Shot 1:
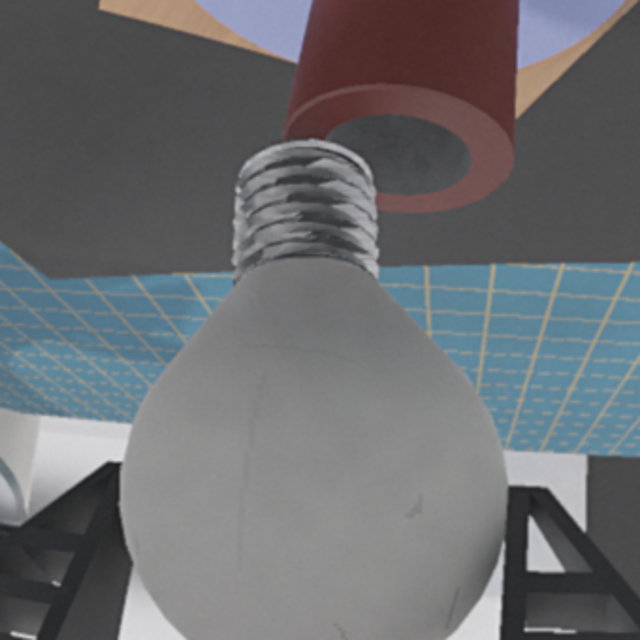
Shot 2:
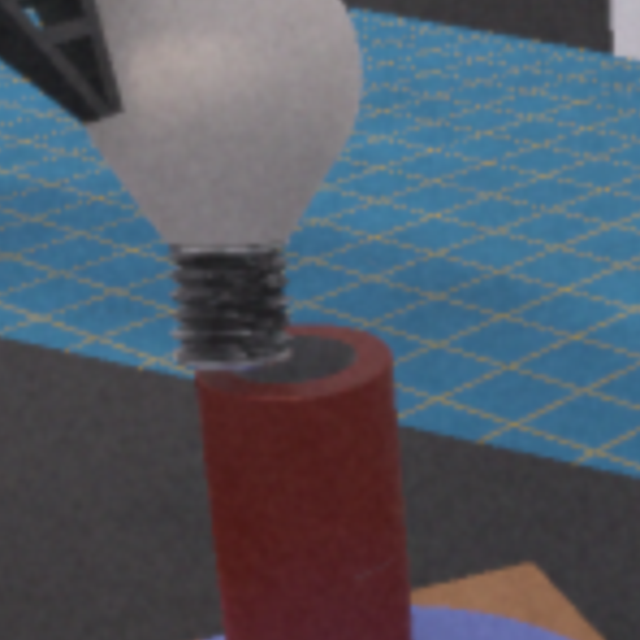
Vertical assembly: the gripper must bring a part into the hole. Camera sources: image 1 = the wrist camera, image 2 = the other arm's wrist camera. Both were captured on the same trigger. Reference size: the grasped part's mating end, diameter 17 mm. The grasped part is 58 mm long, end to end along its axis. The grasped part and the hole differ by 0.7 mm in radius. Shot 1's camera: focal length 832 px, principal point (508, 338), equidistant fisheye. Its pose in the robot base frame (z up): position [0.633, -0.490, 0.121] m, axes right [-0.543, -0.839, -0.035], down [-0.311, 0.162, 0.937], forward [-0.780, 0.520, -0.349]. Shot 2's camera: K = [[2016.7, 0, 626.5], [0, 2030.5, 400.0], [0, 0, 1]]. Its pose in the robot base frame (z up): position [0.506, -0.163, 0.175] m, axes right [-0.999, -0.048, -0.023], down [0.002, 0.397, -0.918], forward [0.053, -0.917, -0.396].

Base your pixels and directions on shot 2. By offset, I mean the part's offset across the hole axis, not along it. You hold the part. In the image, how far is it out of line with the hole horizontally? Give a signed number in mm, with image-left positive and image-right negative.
+8.4 mm
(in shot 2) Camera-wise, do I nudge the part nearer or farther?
farther
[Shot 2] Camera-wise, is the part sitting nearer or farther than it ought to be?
nearer
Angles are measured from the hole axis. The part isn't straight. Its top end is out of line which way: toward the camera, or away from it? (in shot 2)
away
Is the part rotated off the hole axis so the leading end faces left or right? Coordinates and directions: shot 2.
left
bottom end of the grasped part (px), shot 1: (305, 179)
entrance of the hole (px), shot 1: (396, 157)
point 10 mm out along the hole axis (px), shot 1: (388, 230)
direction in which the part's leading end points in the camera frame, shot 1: [-0.14, -0.89, 0.44]
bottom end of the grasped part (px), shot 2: (233, 359)
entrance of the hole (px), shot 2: (293, 359)
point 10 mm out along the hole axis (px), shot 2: (287, 293)
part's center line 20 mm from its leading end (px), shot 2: (226, 216)
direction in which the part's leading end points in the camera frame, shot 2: [0.01, 0.98, 0.21]
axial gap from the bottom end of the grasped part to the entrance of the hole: 3.5 mm
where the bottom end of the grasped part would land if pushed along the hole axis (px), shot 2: (236, 383)
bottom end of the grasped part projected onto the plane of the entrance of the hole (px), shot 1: (309, 154)
